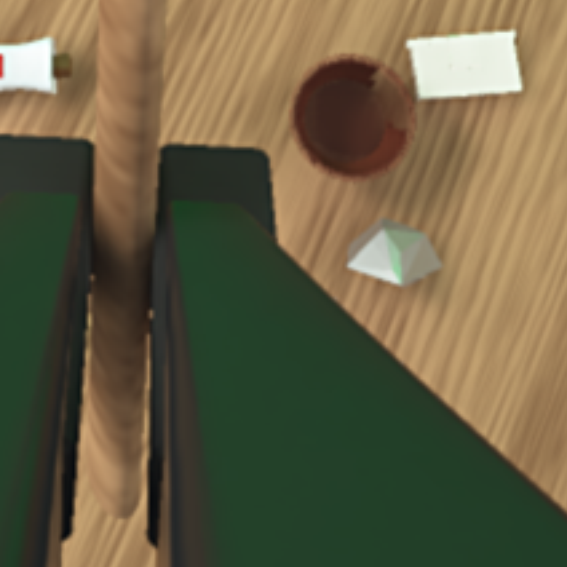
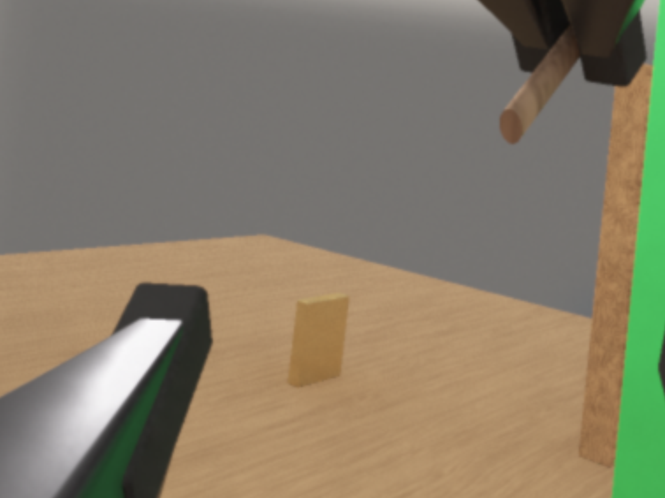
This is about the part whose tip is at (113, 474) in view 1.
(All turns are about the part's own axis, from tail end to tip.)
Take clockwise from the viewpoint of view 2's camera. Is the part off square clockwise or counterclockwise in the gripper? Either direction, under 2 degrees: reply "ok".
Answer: Clockwise
